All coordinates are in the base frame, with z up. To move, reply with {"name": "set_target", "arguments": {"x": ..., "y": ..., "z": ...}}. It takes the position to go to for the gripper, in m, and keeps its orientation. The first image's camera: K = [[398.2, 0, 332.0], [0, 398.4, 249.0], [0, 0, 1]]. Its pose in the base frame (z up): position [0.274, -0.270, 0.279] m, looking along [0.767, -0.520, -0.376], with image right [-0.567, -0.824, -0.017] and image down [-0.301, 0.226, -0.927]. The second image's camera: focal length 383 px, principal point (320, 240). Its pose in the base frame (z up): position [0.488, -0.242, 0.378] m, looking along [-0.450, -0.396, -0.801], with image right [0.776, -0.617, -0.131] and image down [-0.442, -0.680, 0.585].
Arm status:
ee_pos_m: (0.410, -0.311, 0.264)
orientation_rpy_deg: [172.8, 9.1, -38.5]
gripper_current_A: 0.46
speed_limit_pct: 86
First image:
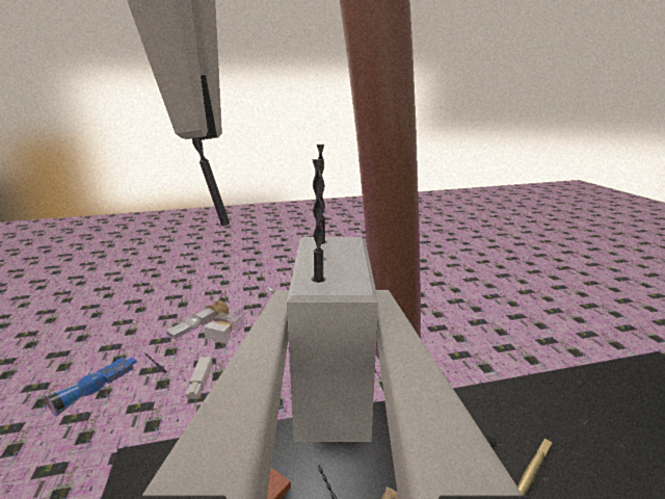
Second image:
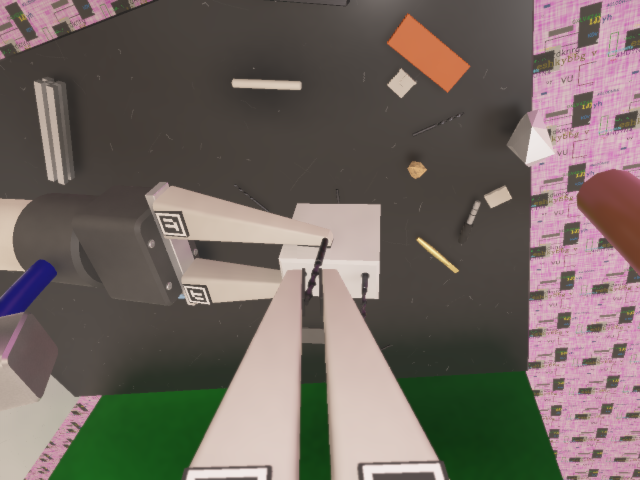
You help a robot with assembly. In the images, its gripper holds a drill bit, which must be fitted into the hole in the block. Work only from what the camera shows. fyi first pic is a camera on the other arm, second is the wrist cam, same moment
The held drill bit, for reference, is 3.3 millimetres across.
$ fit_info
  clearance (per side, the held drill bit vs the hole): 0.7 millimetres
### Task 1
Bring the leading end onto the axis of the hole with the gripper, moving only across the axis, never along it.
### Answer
{"name": "set_target", "arguments": {"x": 0.391, "y": -0.339, "z": 0.263}}
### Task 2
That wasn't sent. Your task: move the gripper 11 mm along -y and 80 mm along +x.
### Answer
{"name": "set_target", "arguments": {"x": 0.490, "y": -0.322, "z": 0.264}}
